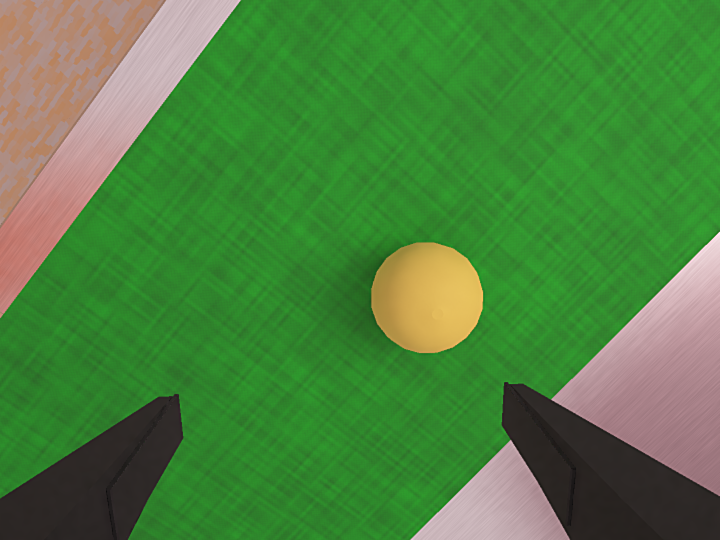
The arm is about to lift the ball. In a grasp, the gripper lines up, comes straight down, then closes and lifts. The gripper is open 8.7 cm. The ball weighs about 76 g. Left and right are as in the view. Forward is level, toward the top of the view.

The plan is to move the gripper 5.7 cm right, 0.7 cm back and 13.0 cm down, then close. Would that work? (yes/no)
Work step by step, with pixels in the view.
Open fingertips: [366, 302] and [521, 298]
Their height above the table: 3.9 cm
Way in: clear.
The fingers overlap it by 2.4 cm from their tips.
Width at the pads: 5.9 cm
Once gripped, the pads press on it about 10° from head-on.
Weight: about 76 g
Center of mass: [426, 297], 0.1 cm horizontally from the middle of where it's gripped
The pads can hold that.
Answer: yes
